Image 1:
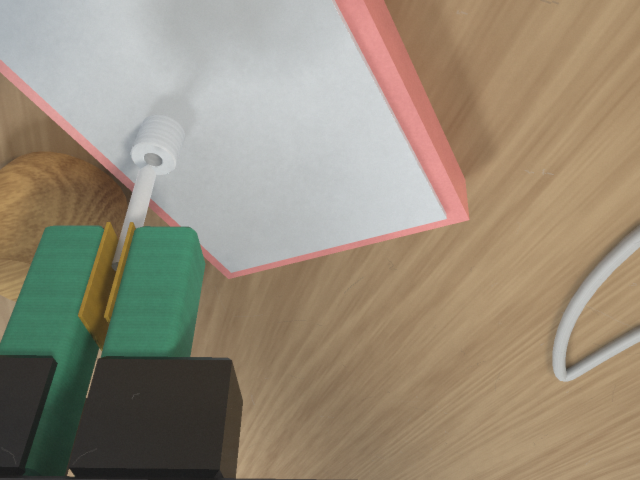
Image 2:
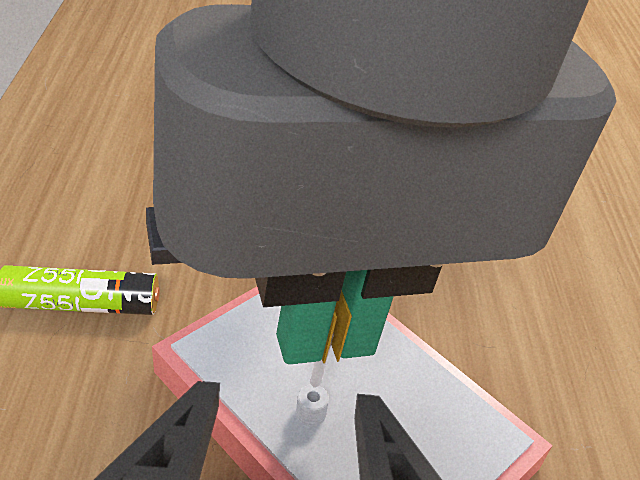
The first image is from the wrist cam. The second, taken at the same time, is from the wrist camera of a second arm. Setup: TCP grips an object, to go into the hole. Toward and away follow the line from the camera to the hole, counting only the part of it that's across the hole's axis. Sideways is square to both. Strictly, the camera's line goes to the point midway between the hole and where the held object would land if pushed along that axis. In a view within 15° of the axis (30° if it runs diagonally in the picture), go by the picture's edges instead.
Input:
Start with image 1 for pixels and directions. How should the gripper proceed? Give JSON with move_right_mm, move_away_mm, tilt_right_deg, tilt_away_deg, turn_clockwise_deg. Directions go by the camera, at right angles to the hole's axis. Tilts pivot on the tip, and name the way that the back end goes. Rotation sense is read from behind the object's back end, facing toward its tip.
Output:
{"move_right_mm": 0.3, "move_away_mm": 1.6, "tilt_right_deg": -4, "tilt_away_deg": 2, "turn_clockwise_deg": 0}
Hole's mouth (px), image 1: [153, 160]
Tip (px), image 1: [149, 166]
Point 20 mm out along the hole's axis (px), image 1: [130, 221]
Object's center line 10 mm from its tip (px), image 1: [140, 197]
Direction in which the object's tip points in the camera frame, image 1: [0.01, -0.79, 0.61]
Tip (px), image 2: [314, 386]
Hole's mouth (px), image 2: [313, 396]
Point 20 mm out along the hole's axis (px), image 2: [318, 361]
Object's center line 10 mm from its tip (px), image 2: [318, 368]
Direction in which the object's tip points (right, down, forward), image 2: [-0.16, 0.74, 0.65]
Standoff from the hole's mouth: 3.8 mm
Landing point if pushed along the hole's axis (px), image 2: [313, 392]
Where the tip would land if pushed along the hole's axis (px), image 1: [153, 155]
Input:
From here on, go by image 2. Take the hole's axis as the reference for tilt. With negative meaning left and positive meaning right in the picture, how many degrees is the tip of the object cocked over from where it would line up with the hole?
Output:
-3.6°
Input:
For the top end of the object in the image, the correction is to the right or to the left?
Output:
left
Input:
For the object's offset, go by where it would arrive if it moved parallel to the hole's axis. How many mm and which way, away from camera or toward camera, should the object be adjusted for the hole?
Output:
1.7 mm toward the camera.
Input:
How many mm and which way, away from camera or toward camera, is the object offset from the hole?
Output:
1.7 mm away from the camera.
